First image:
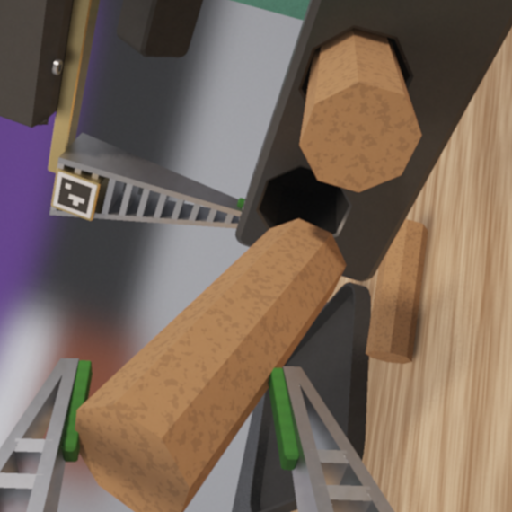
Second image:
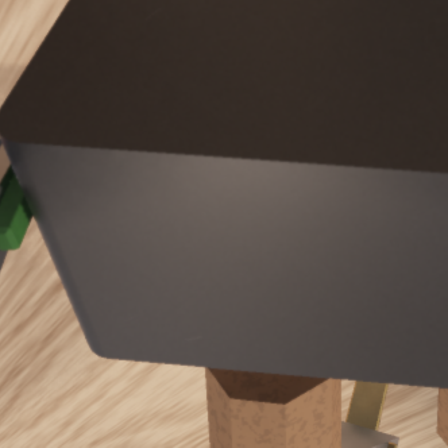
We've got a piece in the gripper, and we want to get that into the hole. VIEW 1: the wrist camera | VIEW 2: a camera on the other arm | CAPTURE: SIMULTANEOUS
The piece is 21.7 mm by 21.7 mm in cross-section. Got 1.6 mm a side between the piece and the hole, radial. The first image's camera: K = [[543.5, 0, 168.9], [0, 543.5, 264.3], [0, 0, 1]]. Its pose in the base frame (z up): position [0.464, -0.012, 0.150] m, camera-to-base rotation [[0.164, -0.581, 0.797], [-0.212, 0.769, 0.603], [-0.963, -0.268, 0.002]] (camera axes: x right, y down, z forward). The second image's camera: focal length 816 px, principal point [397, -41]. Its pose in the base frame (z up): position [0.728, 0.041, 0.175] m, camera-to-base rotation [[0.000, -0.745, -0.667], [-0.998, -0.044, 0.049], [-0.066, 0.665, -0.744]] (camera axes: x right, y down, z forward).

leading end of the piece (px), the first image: [301, 260]
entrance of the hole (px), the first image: [302, 208]
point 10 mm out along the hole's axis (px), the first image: [301, 224]
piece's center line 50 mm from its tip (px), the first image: [210, 366]
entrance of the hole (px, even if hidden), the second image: [258, 262]
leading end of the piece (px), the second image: [274, 349]
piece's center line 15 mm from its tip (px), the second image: [276, 417]
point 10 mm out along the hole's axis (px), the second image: [264, 299]
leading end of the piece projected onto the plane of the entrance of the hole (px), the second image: [259, 255]
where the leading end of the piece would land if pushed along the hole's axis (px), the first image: [306, 210]
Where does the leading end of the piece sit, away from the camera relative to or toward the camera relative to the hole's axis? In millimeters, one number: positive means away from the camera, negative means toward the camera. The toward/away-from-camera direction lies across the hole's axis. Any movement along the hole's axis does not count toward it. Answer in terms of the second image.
1.2
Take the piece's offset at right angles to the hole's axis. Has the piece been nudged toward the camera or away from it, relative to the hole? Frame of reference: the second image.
Away from it
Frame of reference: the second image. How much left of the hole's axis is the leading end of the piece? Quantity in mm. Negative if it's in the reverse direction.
-0.3
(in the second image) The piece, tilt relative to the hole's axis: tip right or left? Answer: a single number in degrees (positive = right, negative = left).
6
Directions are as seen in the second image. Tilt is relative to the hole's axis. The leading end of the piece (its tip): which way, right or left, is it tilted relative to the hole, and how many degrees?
Right, 6°
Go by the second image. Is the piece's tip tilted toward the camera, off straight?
No.
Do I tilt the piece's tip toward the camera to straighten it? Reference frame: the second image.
Yes.
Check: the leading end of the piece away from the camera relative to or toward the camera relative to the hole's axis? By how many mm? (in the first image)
away, 0.5 mm
